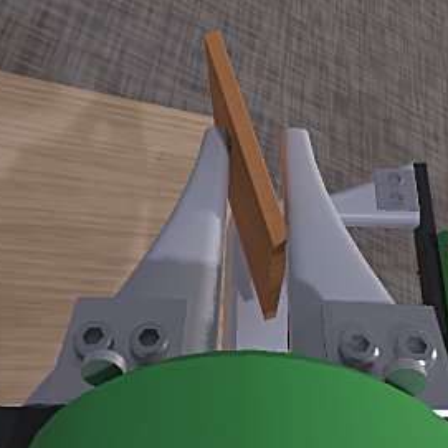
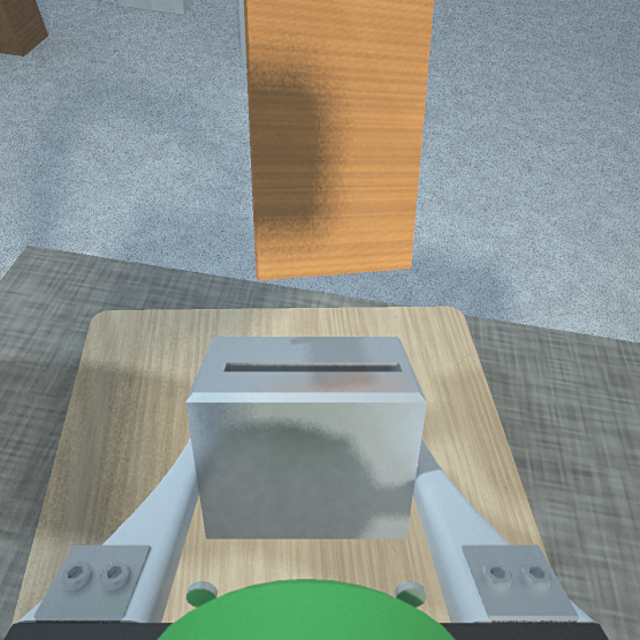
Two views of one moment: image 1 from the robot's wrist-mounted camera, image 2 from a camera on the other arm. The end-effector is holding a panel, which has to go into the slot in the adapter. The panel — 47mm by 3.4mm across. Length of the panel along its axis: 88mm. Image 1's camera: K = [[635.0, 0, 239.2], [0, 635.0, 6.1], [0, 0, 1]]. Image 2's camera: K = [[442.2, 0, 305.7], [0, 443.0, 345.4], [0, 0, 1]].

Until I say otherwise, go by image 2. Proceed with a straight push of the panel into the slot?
No. Tilt the panel's back end 6° closer to the camera, pivoting on its tip. Twist it 19° clockwise, as seen from its back end. Move the panel 6.1 mm left and 18.5 mm closer to the camera. Then guide it straight in.
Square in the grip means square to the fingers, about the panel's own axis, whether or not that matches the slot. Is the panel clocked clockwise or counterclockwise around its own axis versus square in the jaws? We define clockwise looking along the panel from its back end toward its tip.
Counterclockwise
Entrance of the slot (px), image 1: [294, 280]
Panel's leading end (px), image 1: [246, 240]
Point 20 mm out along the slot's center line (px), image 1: [303, 267]
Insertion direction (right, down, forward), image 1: [-0.08, 0.56, 0.82]
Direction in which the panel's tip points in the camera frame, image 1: [0.02, 0.56, 0.83]
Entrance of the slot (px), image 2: [313, 367]
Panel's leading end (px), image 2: [336, 273]
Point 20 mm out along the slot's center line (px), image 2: [313, 299]
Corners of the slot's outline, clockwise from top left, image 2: [226, 362], [399, 362], [402, 371], [223, 371]
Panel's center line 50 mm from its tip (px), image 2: [341, 73]
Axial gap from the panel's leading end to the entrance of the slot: 20.7 mm
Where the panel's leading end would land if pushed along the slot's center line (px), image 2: [334, 337]
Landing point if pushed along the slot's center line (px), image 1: [240, 256]
